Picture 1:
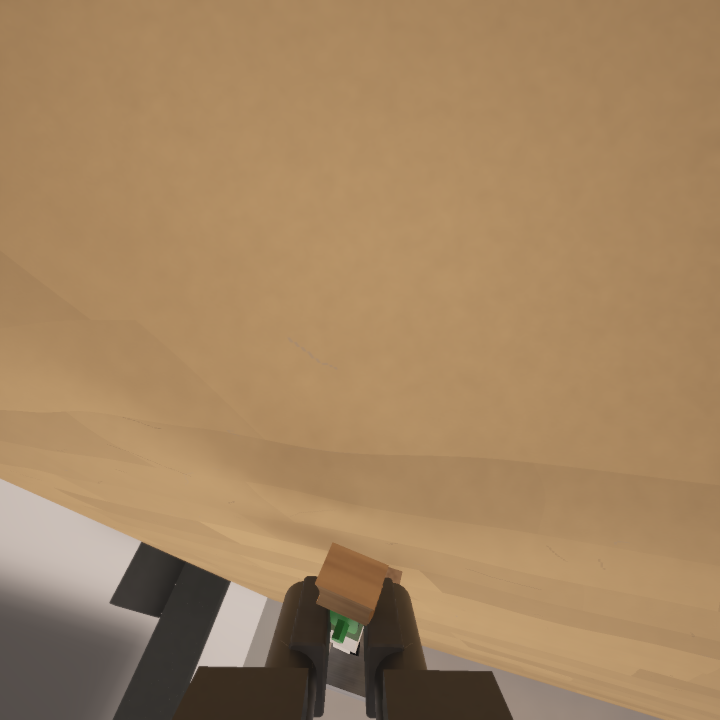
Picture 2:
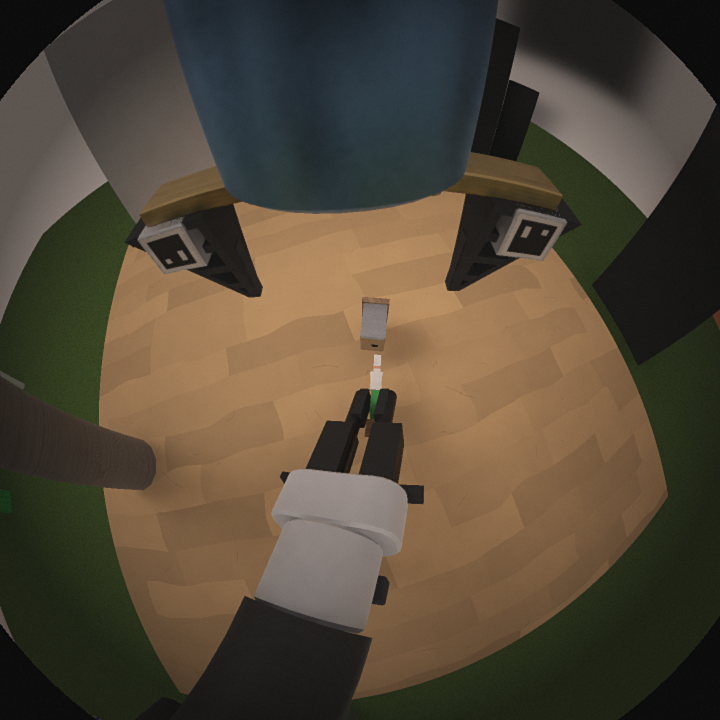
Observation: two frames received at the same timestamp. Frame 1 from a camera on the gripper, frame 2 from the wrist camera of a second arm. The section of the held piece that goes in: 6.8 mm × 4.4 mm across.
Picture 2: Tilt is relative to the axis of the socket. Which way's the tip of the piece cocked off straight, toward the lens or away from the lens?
Toward

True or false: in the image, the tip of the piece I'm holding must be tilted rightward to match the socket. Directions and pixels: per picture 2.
True

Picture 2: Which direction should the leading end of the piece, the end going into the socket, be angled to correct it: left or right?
right

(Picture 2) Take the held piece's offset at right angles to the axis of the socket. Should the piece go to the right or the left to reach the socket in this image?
The left

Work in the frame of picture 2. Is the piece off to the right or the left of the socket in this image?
The right

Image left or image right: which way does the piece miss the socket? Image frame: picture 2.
Image right
